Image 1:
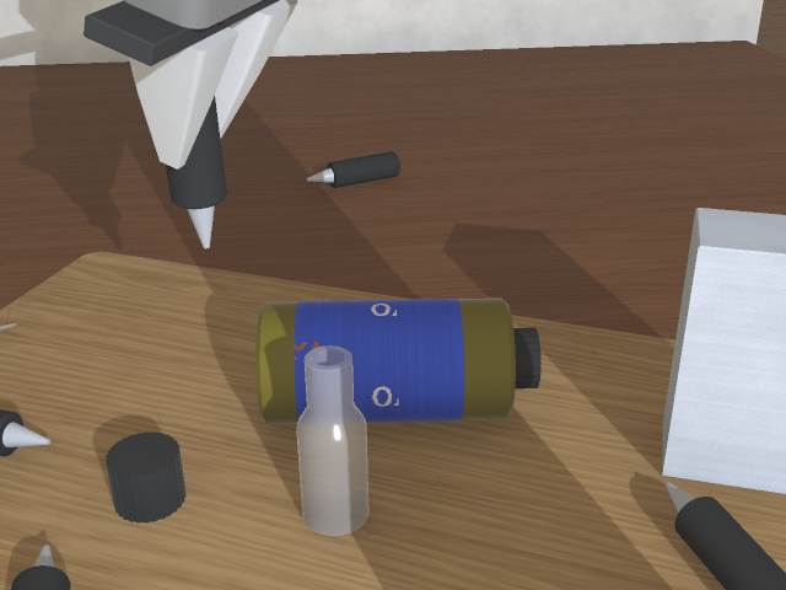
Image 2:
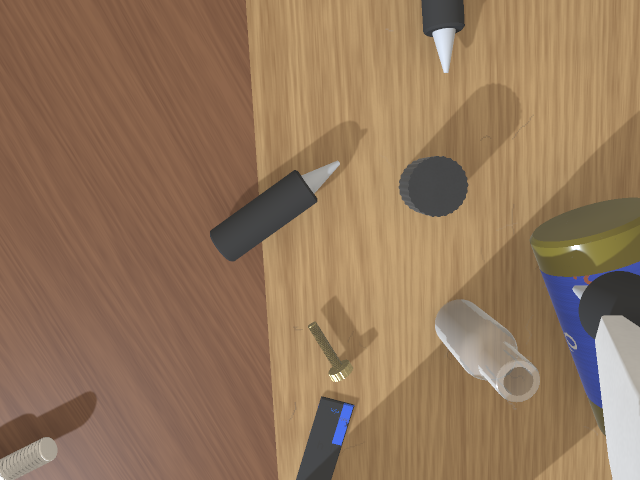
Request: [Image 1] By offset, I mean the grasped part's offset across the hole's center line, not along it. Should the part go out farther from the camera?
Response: No
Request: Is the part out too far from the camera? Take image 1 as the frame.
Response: Yes
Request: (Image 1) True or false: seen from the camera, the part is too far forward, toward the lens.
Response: False
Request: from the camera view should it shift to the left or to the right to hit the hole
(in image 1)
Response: to the right
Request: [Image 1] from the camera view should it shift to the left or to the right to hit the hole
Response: to the right
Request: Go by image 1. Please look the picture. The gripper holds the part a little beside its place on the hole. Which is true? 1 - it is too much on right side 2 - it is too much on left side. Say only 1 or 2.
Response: 2
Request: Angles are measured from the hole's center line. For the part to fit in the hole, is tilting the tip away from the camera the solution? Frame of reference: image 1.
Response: No
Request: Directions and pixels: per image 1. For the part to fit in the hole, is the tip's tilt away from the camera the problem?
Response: Yes
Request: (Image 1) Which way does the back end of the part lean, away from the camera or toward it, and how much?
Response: Toward the camera, 3 degrees.
